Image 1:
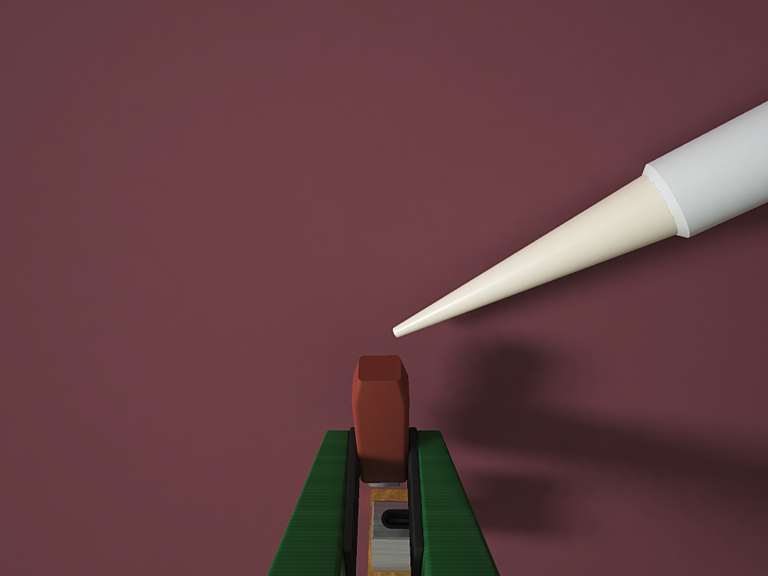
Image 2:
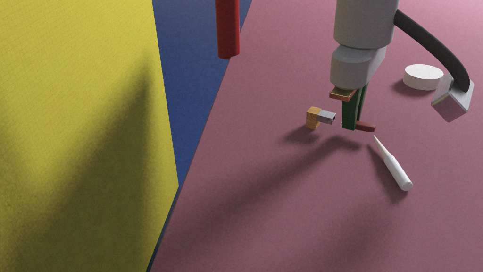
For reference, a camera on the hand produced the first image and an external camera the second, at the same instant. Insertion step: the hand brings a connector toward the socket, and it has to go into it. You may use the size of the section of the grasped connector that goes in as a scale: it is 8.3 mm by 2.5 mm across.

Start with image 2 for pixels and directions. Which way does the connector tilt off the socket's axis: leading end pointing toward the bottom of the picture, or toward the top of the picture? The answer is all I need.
down

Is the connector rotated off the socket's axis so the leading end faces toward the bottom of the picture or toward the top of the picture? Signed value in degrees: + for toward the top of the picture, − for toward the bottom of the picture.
-2
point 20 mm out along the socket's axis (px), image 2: (349, 122)

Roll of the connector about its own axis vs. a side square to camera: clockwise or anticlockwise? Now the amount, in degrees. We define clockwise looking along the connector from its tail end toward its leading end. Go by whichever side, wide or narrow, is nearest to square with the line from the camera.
Can't tell exactly from this view: somewhere between 25 degrees clockwise and 46 degrees anticlockwise. A closer look or another angle would help.
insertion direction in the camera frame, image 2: [-0.86, -0.26, 0.43]
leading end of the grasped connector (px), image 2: (341, 121)
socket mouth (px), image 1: (402, 519)
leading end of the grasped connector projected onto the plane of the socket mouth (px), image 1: (384, 501)
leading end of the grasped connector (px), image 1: (384, 481)
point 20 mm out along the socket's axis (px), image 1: (405, 475)
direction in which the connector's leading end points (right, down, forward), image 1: [0.02, 0.76, 0.65]

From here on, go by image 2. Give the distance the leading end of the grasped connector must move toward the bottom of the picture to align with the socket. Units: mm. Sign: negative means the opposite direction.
-1.2

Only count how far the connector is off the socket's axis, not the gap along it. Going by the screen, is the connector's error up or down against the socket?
The error is down on the screen.
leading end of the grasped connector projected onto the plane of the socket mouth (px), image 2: (334, 120)

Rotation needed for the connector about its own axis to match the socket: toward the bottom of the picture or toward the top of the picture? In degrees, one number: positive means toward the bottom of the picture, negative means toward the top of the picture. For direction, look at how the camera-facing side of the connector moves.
-1
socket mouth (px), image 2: (333, 119)

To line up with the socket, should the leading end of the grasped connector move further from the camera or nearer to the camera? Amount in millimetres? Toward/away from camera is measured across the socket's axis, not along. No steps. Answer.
nearer, 6.0 mm
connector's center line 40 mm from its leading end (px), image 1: (379, 374)
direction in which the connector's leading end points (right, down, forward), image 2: [-0.87, -0.22, 0.43]
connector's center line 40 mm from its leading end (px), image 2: (373, 128)

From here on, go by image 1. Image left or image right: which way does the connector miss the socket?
Image left
